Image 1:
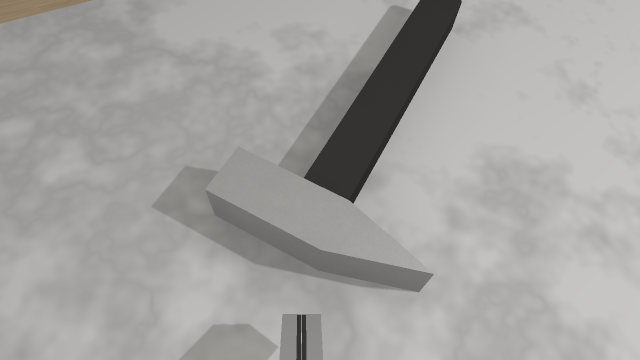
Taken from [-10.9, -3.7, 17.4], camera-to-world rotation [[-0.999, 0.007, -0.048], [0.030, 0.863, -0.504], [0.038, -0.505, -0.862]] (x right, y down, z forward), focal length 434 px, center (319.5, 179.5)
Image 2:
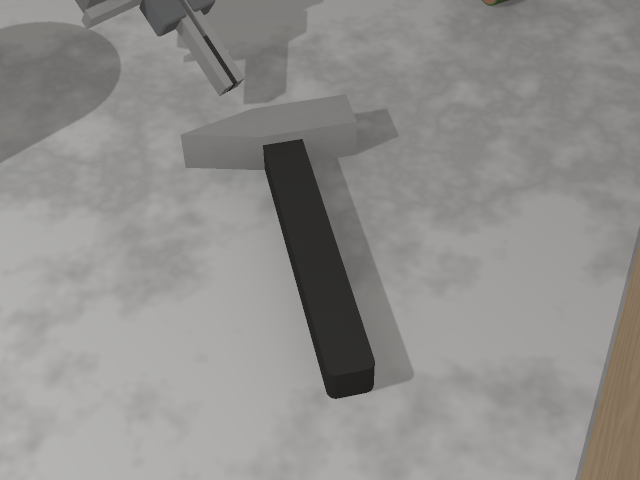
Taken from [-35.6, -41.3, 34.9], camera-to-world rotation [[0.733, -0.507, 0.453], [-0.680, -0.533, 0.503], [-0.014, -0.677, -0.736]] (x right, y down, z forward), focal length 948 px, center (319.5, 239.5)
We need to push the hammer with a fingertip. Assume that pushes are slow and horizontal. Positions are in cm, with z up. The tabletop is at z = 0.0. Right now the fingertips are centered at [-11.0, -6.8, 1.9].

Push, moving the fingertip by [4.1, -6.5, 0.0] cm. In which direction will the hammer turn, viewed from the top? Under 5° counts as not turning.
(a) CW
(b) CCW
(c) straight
a

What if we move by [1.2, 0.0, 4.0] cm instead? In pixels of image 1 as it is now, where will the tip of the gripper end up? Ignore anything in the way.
[256, 297]

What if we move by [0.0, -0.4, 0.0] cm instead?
[301, 316]

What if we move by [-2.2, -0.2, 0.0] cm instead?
[363, 321]

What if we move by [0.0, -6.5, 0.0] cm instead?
[300, 169]

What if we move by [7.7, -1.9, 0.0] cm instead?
[85, 278]

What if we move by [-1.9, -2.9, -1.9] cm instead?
[347, 265]
